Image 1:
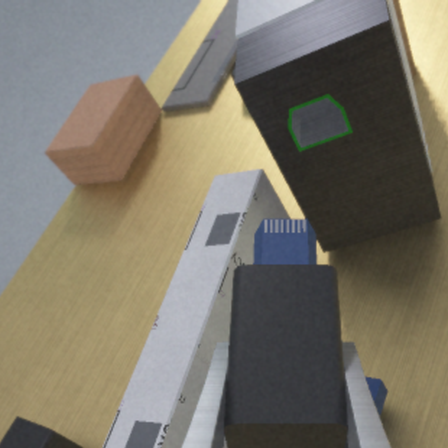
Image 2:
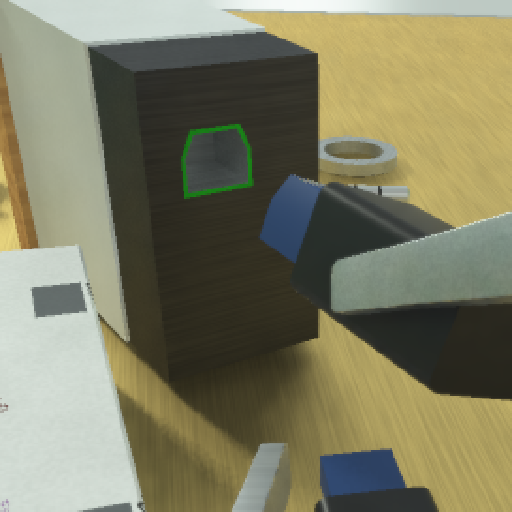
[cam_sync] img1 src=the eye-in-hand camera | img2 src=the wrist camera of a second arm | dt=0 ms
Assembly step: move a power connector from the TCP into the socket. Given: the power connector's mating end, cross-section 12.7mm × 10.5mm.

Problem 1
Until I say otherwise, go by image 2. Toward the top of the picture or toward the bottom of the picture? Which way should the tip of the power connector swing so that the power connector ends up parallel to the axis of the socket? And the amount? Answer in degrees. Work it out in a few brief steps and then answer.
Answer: Tip at [302, 213]
30 mm back along its center line: [419, 287]
If it were straight, that would be at [419, 287]
The difference has a component of 0.1 px toward the bottom of the picture
At about 7.47 px/mm, that's 0.1 / 7.47 = 0.0 mm
Its rear end leans asin(0.0 / 30) = 0° that way
Answer: 0°

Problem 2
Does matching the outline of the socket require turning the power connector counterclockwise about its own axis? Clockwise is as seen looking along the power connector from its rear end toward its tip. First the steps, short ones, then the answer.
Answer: Across its tip, its midline runs from [291, 245] to [313, 180]
Matched to the socket, that would run from [302, 244] to [301, 180]
So it's rolled about 23° clockwise
Answer: yes

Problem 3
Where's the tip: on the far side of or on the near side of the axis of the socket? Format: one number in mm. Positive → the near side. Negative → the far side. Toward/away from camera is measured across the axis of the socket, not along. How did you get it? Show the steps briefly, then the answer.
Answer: Image 2: tip at [302, 213], socket at [217, 160]
Image 1: tip at [285, 236], socket at [317, 122]
Let g be the gap along the axis, d the offset away from image 2's camera, and s the offset downward in image 2
s ≈ 0.0 mm
In image 2 it looks 14.7 mm out along the axis: 0.52 g + 0.85 d = 14.7
In image 1 it looks -8.0 mm across the axis (right is positive): 0.94 d - 0.34 s = -8.0
Solving: g = 42.2 mm, d = -8.5 mm
Answer: 8.5
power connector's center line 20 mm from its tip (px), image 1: [285, 313]
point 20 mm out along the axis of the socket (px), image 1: [320, 175]
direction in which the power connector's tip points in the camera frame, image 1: [0.00, -0.83, 0.56]
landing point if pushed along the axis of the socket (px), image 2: [182, 137]
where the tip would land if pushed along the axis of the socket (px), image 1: [284, 115]

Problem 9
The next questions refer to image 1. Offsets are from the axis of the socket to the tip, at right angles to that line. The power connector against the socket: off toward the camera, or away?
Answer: toward the camera
